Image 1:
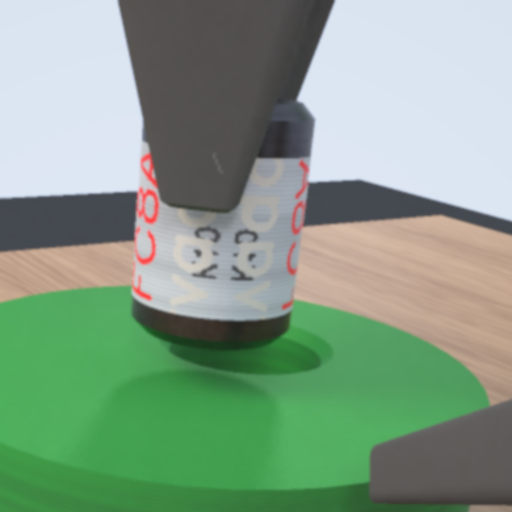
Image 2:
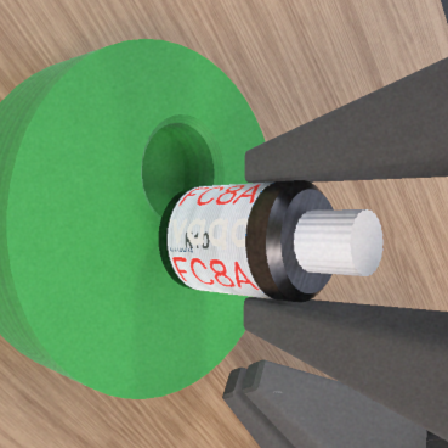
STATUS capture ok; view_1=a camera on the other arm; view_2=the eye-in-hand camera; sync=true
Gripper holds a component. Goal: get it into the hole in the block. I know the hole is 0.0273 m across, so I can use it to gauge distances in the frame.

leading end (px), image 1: x=209, y=330
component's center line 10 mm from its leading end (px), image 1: x=215, y=268
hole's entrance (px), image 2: x=185, y=172
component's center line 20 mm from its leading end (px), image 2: x=252, y=239
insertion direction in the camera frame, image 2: [-0.65, -0.03, 0.76]
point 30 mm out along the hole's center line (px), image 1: x=263, y=171
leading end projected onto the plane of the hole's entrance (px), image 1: x=206, y=371
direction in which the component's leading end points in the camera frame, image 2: [-0.65, 0.01, 0.76]
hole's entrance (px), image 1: x=246, y=343
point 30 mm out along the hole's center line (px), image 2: x=277, y=169
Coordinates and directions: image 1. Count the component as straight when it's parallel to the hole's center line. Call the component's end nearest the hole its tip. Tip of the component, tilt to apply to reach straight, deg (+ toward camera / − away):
-2°
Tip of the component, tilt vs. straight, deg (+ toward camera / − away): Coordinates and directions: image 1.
2°
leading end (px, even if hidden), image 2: x=190, y=237
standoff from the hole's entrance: 7.1 mm
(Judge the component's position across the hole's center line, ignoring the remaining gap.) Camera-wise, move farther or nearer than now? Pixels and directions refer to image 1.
Farther
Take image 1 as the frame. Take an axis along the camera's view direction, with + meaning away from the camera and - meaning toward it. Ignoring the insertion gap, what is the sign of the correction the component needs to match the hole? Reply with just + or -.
+
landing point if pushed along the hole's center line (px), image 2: x=171, y=236
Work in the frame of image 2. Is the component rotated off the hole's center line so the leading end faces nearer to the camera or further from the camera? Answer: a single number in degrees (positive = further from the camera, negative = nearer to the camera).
0
